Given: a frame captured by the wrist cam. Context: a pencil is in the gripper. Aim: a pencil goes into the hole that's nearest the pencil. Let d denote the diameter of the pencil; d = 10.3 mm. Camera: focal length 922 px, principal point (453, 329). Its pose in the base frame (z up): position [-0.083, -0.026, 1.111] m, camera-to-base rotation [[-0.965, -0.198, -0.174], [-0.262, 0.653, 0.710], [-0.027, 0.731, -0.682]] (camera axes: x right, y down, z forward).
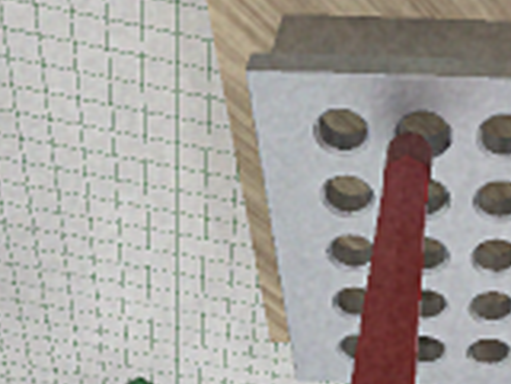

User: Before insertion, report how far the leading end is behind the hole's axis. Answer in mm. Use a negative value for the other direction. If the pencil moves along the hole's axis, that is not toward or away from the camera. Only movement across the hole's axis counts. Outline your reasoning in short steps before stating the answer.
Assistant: Leading end at (409, 152), hole at (423, 135)
Gap along the axis ≈ 1.1 mm
Pushed straight in, it lands at (410, 149)
Its miss has a component of 14.9 px away from the viewer
Scale that way ≈ 3.7 px/mm
Offset = 14.9 / 3.7 = 4.0 mm
=> 4.0
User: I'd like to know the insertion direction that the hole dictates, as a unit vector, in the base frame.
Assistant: [0.00, 0.00, -1.00]
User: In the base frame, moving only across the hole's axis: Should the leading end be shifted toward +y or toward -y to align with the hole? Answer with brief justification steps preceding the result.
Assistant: Move to the right ≈ 2.7 mm, along [-0.99, -0.16, 0.00]
Move away from the viewer ≈ -4.0 mm, along [-0.16, 0.99, 0.00]
y: 2.7 × -0.16 + -4.0 × 0.99 = -4.4 mm
=> -y
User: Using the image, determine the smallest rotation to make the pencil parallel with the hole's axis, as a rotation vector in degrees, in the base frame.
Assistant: [-14, -2, 0]
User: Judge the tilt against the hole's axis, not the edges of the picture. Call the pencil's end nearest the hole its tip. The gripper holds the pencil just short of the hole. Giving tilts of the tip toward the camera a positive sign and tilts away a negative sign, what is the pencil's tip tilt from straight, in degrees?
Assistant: -14°
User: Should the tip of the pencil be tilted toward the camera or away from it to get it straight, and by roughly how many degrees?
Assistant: Toward the camera, 14°
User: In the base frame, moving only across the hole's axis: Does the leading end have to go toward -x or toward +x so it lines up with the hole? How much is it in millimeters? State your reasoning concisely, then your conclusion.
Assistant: Move to the right ≈ 2.7 mm, along [-0.99, -0.16, 0.00]
Move away from the viewer ≈ -4.0 mm, along [-0.16, 0.99, 0.00]
x: 2.7 × -0.99 + -4.0 × -0.16 = -2.0 mm
=> 2.0 mm -x
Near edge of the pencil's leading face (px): (411, 134)
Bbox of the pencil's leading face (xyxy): [391, 134, 428, 169]
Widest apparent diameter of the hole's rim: 49 px
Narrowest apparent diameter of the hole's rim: 40 px
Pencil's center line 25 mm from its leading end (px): (404, 200)
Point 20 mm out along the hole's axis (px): (418, 192)
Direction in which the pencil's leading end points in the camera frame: [0.00, -0.55, 0.84]
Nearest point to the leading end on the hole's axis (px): (423, 138)
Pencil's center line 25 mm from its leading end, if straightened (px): (402, 224)
